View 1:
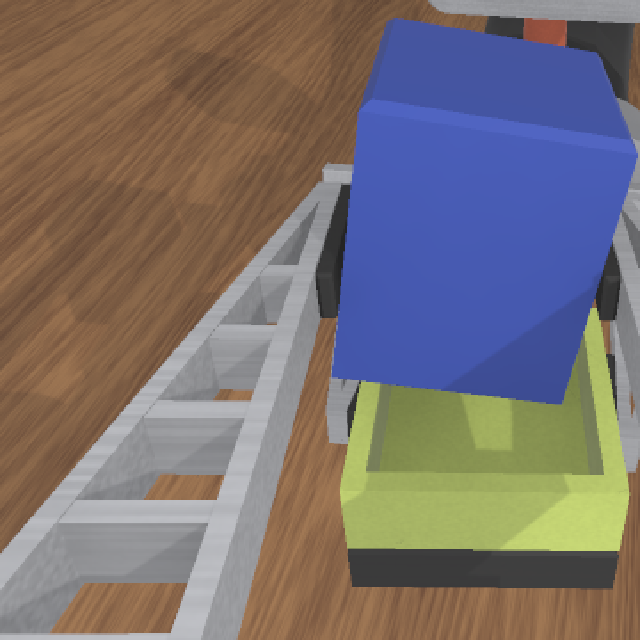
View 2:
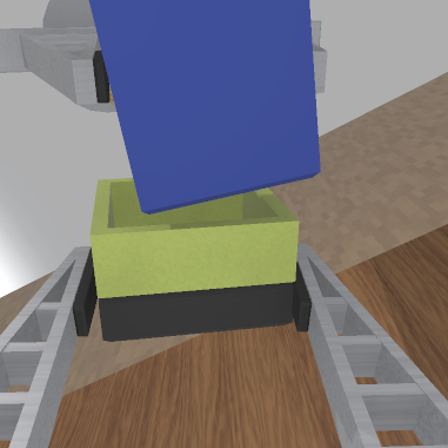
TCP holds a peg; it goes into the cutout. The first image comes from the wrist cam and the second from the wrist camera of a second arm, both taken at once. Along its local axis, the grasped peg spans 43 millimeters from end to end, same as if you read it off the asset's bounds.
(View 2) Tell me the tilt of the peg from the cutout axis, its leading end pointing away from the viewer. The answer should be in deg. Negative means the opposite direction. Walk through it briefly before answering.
If it were straight, the peg would be seen about 76° from end-on
It's seen about 73° from end-on
Its back end leans 76 - 73 = 3° toward the viewer, so its leading end points away from the viewer
Final answer: 3
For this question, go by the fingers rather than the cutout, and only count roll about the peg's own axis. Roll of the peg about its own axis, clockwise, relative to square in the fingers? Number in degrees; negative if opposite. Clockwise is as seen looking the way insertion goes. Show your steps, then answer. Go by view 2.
Across its leading end, its midline runs from (143, 188) to (287, 156)
Square in the fingers, that would run from (143, 188) to (287, 156)
So it's rolled about 0°
Final answer: 0
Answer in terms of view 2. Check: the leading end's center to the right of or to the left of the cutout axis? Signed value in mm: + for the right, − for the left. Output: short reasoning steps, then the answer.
Leading end at (216, 172), cutout at (185, 197)
Gap along the axis ≈ 6.9 mm
Pushed straight in, it lands at (216, 205)
Its miss has a component of 31.1 px to the right
Scale that way ≈ 4.61 px/mm
Offset = 31.1 / 4.61 = 6.7 mm
Final answer: 6.7
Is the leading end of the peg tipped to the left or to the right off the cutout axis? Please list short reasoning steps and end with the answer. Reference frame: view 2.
Leading end at (216, 172)
30 mm back along its center line: (189, 10)
If it were straight, that would be at (214, 7)
The difference has a component of 25.5 px to the left
At about 5.58 px/mm, that's 25.5 / 5.58 = 4.6 mm
Its back end leans asin(4.6 / 30) = 9° that way, so its leading end points to the right
Final answer: Right
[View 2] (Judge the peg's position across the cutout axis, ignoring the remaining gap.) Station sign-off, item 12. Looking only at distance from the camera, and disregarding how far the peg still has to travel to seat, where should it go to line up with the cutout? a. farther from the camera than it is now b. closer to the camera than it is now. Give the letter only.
a
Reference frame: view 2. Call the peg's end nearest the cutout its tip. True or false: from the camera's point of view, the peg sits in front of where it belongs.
True
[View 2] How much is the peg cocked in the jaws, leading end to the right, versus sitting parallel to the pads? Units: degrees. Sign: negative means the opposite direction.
9
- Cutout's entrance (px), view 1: (486, 386)
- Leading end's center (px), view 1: (450, 323)
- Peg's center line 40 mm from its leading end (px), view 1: (495, 93)
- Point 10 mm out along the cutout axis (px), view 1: (487, 338)
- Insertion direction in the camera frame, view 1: [-0.02, 0.84, 0.54]
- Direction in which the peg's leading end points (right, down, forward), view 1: [-0.18, 0.84, 0.50]
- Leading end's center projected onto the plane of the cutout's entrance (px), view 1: (450, 355)
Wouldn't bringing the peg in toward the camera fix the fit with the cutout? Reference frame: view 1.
Yes
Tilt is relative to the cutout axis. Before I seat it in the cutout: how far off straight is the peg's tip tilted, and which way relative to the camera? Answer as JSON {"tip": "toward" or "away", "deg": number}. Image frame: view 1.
{"tip": "toward", "deg": 2}
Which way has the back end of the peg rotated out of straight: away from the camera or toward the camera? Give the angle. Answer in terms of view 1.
Away from the camera, 2°
